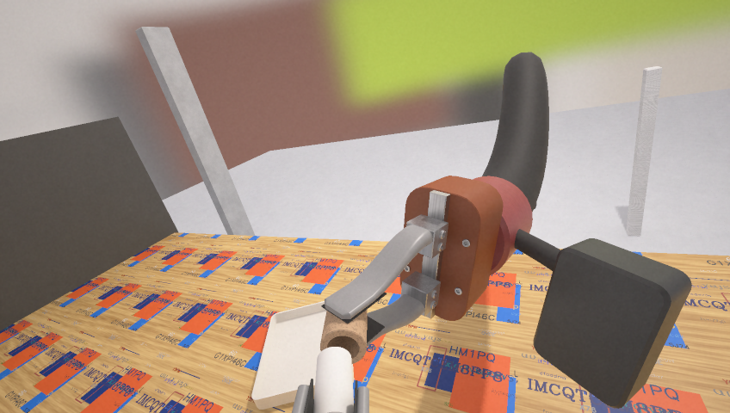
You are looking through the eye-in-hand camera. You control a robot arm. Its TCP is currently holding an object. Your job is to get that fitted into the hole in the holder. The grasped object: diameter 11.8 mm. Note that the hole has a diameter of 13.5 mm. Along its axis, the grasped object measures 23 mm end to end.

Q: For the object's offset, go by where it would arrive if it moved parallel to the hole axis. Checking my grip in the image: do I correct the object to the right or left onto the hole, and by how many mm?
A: Right, 2.8 mm

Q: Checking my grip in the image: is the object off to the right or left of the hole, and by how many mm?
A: Left, 2.8 mm

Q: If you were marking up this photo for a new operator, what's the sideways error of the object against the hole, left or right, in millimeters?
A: Left, 2.8 mm

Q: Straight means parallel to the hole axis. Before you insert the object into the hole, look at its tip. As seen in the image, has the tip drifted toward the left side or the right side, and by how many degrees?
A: The left side, 6 degrees

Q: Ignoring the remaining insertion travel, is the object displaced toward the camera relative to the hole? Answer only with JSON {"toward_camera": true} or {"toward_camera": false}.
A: {"toward_camera": true}

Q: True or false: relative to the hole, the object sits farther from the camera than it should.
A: False

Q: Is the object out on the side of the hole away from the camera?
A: No
